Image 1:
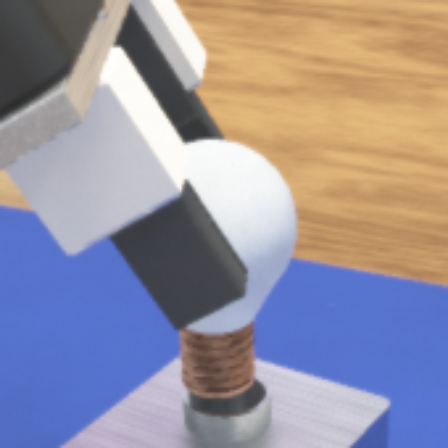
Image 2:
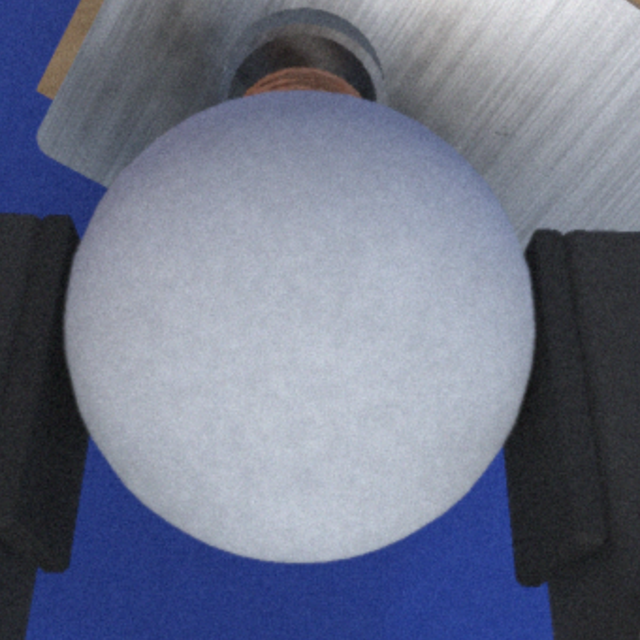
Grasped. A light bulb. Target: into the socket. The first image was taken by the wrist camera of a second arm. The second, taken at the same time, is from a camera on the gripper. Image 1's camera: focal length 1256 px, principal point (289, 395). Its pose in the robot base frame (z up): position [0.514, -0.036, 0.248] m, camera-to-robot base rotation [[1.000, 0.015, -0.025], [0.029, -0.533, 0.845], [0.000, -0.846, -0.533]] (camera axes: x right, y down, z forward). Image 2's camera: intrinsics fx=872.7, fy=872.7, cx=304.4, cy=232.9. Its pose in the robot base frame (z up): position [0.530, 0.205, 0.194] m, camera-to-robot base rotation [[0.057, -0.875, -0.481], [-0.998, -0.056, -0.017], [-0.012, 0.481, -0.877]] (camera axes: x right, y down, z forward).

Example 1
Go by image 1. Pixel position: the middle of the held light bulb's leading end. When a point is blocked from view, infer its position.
(218, 379)
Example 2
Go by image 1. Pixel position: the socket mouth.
(227, 392)
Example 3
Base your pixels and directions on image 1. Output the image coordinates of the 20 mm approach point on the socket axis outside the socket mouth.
(224, 315)
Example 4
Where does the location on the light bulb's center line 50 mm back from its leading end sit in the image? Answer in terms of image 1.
(210, 172)
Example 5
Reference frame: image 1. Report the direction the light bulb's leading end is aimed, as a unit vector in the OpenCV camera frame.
[0.00, 0.84, 0.54]
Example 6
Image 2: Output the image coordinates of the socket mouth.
(302, 107)
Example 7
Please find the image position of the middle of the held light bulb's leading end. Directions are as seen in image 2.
(302, 133)
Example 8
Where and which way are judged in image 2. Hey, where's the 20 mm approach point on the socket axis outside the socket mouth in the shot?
(299, 180)
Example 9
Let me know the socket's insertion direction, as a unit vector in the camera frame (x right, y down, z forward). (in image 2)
[0.01, -0.48, 0.88]
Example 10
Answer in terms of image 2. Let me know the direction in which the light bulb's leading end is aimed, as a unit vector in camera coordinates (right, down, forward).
[0.00, -0.48, 0.88]
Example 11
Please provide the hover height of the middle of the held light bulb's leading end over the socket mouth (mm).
3.5 mm
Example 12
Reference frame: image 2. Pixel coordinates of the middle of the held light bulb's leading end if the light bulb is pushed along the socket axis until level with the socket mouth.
(302, 122)
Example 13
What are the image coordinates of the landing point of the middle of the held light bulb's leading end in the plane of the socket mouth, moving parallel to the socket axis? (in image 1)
(219, 393)
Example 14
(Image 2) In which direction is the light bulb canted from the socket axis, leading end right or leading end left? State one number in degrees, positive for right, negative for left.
-1
